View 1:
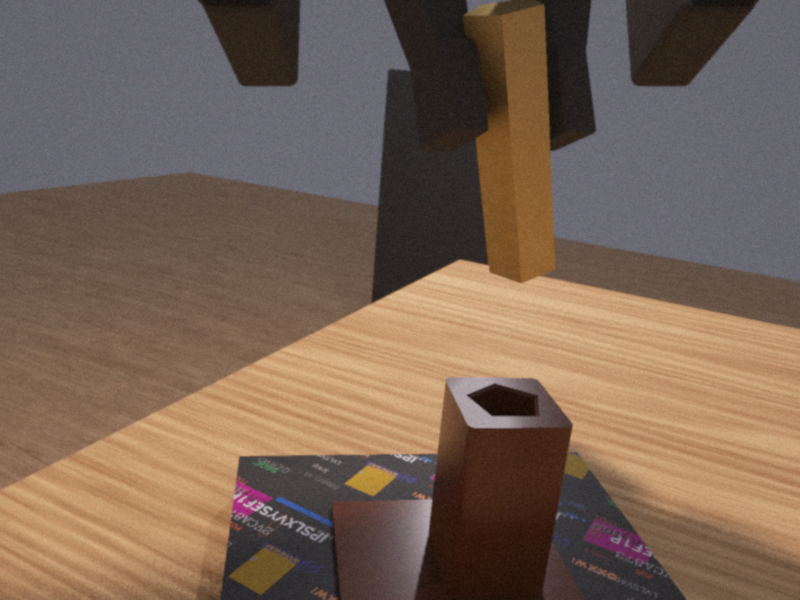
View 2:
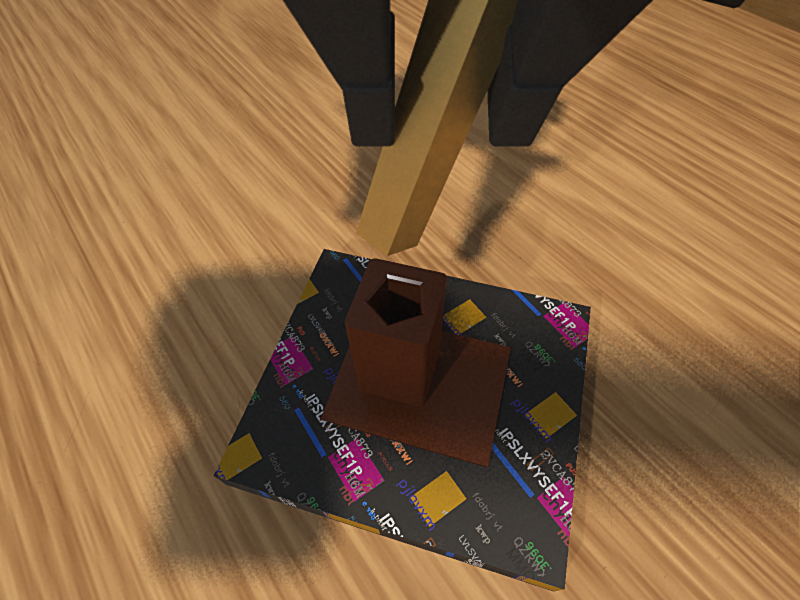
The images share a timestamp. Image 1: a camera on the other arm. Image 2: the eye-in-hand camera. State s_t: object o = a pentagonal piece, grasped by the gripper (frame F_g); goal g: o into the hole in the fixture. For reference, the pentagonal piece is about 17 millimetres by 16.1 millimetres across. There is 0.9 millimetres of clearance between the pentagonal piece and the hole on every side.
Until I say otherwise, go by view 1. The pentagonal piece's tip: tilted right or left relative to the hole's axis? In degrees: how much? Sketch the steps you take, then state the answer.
Tip at (522, 265)
50 mm back along its center line: (508, 74)
If it were straight, that would be at (550, 66)
The difference has a component of 39.2 px left
At about 4.34 px/mm, that's 39.2 / 4.34 = 9.0 mm
Its upper end leans asin(9.0 / 50) = 10° that way, so its tip points right
Final answer: right, 10°

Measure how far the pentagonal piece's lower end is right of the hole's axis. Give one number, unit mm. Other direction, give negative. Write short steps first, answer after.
Tip at (522, 265), hole at (505, 400)
Gap along the axis ≈ 37.7 mm
Pushed straight in, it lands at (503, 394)
Its miss has a component of 3.1 px left
Scale that way ≈ 3.63 px/mm
Offset = 3.1 / 3.63 = 0.9 mm
Final answer: -0.9

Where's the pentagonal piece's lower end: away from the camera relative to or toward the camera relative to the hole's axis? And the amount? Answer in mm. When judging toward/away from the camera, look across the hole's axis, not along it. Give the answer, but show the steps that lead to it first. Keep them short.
View 1: tip at (522, 265), hole at (505, 400)
View 2: tip at (386, 232), hole at (397, 298)
Let g be the gap along the axis, d the offset away from view 1's camera, and s the offset to the right in view 1
s ≈ -0.9 mm
In view 1 it looks 35.7 mm out along the axis: 0.9 g + 0.43 d = 35.7
In view 2 it looks 17.9 mm out along the axis: 0.56 g - 0.64 d + 0.53 s = 17.9
Solving: g = 37.6 mm, d = 4.2 mm
Final answer: away, 4.2 mm

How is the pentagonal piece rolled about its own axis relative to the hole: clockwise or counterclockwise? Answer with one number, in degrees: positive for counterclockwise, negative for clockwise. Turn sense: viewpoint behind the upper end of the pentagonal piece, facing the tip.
17

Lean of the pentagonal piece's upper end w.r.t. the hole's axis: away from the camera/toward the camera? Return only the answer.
toward

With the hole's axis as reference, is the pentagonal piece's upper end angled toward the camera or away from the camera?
toward

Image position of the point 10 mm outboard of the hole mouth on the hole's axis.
(510, 367)

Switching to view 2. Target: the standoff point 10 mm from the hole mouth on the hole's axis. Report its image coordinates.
(396, 281)

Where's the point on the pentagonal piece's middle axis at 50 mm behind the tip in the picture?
(456, 46)

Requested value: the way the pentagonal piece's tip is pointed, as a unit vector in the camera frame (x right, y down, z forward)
[-0.28, 0.62, 0.73]

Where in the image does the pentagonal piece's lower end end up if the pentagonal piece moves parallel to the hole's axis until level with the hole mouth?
(391, 308)

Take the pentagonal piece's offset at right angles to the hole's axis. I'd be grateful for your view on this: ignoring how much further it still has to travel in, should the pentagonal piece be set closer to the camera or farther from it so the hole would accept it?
farther

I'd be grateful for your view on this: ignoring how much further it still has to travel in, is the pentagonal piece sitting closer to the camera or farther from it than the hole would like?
closer
